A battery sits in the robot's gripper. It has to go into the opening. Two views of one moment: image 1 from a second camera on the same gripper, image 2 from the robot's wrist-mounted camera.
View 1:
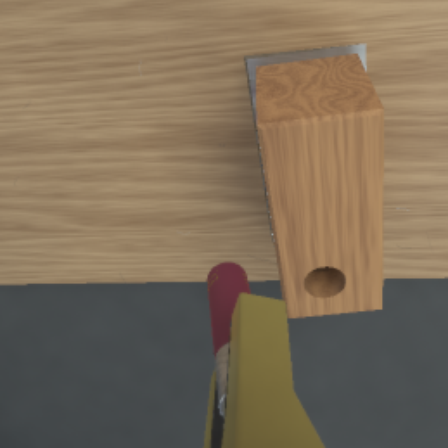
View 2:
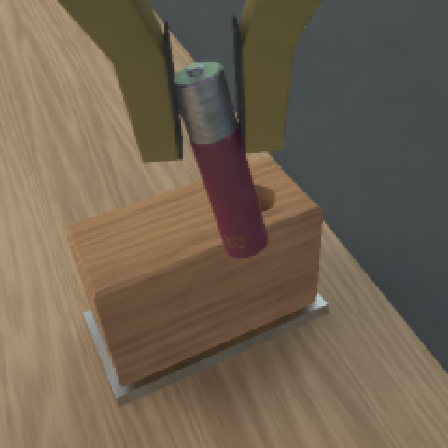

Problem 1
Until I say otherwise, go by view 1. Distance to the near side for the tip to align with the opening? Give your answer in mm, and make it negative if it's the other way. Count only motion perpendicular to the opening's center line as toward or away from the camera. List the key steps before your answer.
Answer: View 1: tip at (226, 278), opening at (324, 282)
View 2: tip at (246, 243), opening at (254, 198)
Let g be the gap along the axis, d the offset away from view 1's camera, and s the offset to the right in view 1
s ≈ -27.2 mm
In view 1 it looks -4.8 mm out along the axis: 0.69 g + 0.72 d + 0.09 s = -4.8
In view 2 it looks -2.2 mm across the axis (right is positive): 0.92 d - 0.4 s = -2.2
Solving: g = 11.4 mm, d = -14.2 mm
Answer: -14.2

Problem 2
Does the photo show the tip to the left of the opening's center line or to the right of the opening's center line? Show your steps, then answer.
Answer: Tip at (226, 278), opening at (324, 282)
Gap along the axis ≈ 11.7 mm
Pushed straight in, it lands at (228, 250)
Its miss has a component of 94.1 px left
Scale that way ≈ 3.47 px/mm
Offset = 94.1 / 3.47 = 27.1 mm
Answer: left

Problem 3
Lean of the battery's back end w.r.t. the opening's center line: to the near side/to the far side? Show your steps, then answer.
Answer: If it were straight, the battery would be seen about 42° from end-on
It's seen about 33° from end-on
Its back end leans 42 - 33 = 9° to the near side, so its tip points to the far side
Answer: near side

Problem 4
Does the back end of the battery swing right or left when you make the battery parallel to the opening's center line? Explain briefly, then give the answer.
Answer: Tip at (226, 278)
10 mm back along its center line: (230, 300)
If it were straight, that would be at (225, 305)
The difference has a component of 5.8 px right
At about 4.04 px/mm, that's 5.8 / 4.04 = 1.4 mm
Its back end leans asin(1.4 / 10) = 8° that way, so its tip points left
Answer: left

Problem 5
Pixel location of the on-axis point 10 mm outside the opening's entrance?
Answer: (328, 307)

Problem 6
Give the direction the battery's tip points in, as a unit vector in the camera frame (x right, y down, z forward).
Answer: [-0.15, -0.45, 0.88]

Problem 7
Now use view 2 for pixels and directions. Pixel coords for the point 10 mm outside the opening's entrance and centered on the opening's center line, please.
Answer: (254, 171)

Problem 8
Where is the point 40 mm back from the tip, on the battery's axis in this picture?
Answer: (201, 91)

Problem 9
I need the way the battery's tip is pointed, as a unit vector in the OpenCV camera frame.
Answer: [0.26, 0.79, 0.56]

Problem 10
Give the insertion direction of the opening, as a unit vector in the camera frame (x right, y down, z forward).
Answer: [0.08, 0.76, 0.65]

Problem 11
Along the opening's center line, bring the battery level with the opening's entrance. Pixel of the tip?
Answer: (248, 277)

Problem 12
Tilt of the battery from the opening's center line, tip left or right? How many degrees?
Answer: right, 11°

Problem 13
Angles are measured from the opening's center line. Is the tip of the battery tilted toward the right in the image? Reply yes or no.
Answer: yes

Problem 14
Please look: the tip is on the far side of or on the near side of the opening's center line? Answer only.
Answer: near side

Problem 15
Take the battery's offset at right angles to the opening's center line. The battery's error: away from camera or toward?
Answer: Toward the camera.
